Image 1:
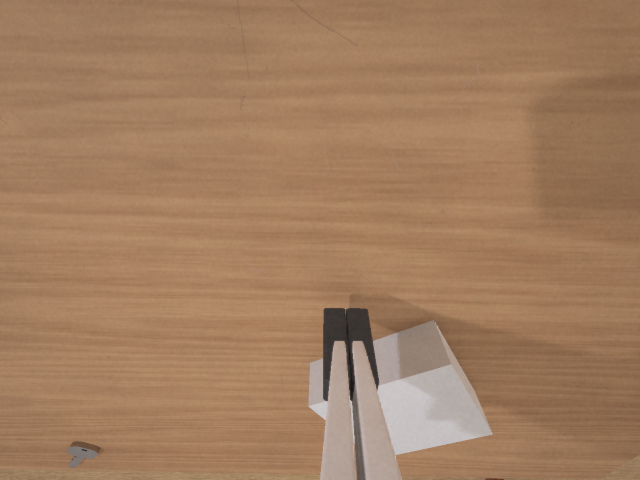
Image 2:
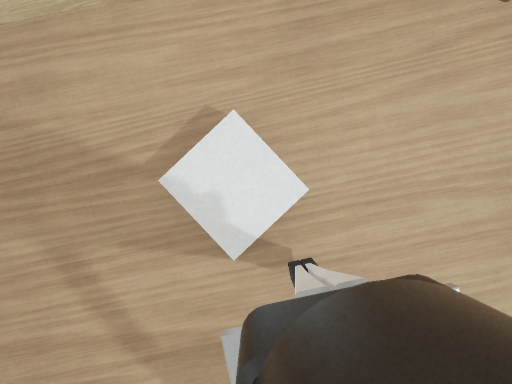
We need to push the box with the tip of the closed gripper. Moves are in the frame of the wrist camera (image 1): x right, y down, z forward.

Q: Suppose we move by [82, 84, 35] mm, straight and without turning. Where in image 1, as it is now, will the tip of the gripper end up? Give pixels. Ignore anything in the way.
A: [495, 461]

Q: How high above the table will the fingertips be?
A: 33 mm

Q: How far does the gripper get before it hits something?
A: About 30 mm

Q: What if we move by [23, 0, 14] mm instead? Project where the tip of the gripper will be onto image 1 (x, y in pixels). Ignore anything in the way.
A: [392, 310]

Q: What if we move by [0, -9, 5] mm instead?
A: [344, 295]
